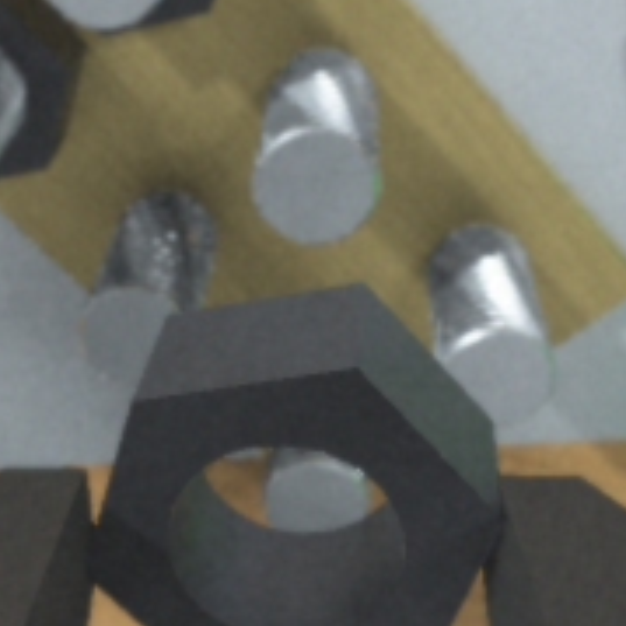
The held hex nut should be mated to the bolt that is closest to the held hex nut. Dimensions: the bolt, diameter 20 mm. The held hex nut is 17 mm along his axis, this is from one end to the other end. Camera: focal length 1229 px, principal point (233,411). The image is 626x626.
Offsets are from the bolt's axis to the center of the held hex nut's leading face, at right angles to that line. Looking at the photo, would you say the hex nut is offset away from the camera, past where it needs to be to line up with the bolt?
No
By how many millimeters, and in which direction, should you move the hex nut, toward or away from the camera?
6 mm away from the camera
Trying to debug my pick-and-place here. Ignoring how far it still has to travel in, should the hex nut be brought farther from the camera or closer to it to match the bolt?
Farther
